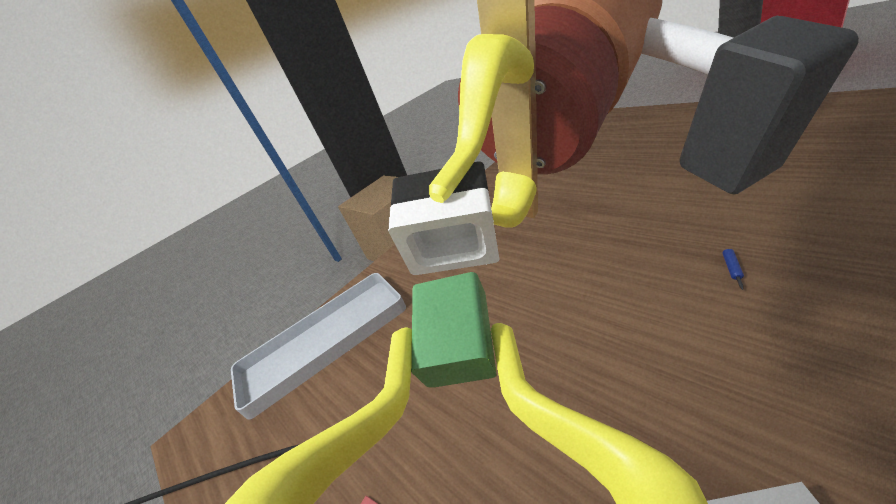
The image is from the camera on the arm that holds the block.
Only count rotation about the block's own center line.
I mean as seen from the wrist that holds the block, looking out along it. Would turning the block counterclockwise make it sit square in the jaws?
No
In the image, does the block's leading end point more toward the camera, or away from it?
Away
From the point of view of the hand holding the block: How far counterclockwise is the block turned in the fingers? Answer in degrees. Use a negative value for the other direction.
+16
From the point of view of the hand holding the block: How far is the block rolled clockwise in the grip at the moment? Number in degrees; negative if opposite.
-16
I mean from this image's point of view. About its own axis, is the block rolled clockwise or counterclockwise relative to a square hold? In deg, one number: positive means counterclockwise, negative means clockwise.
+16
